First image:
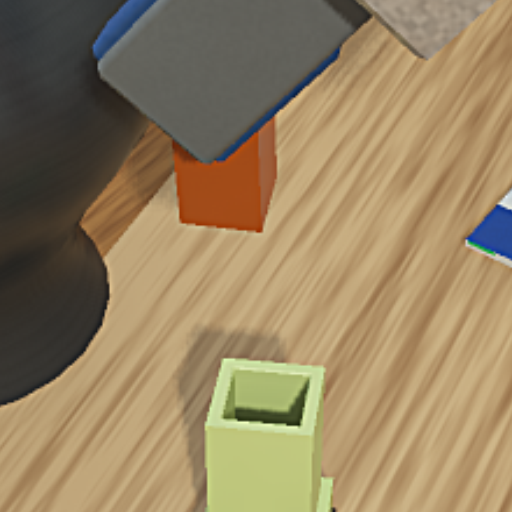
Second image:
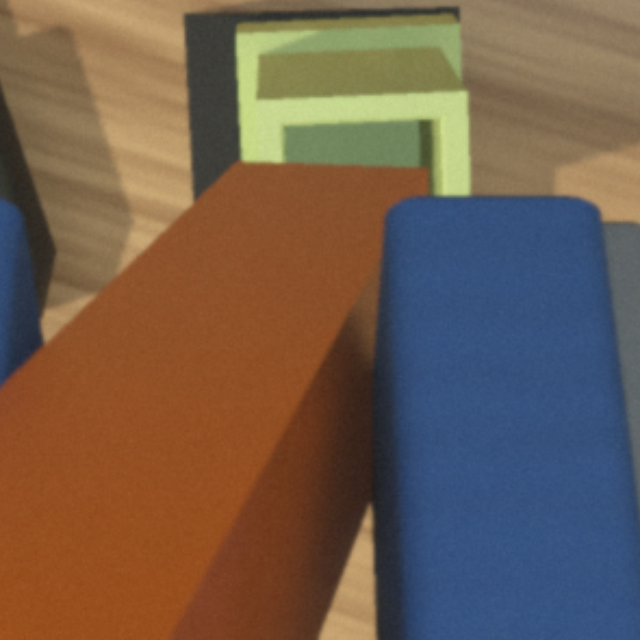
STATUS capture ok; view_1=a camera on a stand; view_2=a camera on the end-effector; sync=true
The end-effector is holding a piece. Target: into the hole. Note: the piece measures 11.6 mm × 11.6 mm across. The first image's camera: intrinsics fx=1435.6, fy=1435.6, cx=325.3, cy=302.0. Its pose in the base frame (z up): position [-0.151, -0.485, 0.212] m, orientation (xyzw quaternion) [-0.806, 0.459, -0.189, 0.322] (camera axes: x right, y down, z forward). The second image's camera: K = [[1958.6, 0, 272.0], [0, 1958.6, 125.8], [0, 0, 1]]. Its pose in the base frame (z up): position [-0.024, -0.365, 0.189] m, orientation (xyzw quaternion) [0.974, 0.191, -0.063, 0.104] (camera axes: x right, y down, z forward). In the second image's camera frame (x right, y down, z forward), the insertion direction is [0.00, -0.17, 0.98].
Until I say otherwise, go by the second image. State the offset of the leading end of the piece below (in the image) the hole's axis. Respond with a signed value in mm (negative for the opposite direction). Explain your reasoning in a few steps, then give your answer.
Tip at (331, 258), hole at (365, 199)
Gap along the axis ≈ 39.1 mm
Pushed straight in, it lands at (317, 141)
Its miss has a component of 58.0 px toward the top of the picture
Scale that way ≈ 12.21 px/mm
Offset = 58.0 / 12.21 = 4.8 mm
Final answer: -4.8

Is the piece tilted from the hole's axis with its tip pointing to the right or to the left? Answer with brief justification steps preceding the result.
Tip at (331, 258)
50 mm back along its center line: (112, 596)
If it were straight, that would be at (374, 598)
The difference has a component of 261.7 px to the left
At about 28.13 px/mm, that's 261.7 / 28.13 = 9.3 mm
Its back end leans asin(9.3 / 50) = 11° that way, so its tip points to the right
Final answer: Right

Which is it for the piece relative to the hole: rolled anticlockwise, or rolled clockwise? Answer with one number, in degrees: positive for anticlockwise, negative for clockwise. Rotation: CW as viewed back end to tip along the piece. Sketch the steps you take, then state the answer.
Across its tip, its midline runs from (237, 254) to (427, 262)
Matched to the hole, that would run from (237, 258) to (427, 258)
So it's rolled about 3° clockwise
Final answer: -3
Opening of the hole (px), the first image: (266, 395)
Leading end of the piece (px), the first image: (229, 199)
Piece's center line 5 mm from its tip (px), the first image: (227, 173)
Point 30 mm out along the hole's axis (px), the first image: (267, 240)
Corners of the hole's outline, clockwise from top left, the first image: (234, 367), (310, 374), (300, 425), (221, 417)
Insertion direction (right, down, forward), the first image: [-0.03, 0.80, 0.60]
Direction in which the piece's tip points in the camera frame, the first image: [0.00, 0.67, 0.74]
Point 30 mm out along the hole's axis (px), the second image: (386, 295)
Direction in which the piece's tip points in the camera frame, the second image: [0.19, -0.18, 0.97]
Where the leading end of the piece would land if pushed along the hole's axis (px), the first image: (232, 407)

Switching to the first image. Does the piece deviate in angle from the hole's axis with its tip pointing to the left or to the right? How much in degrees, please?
Right, 2°
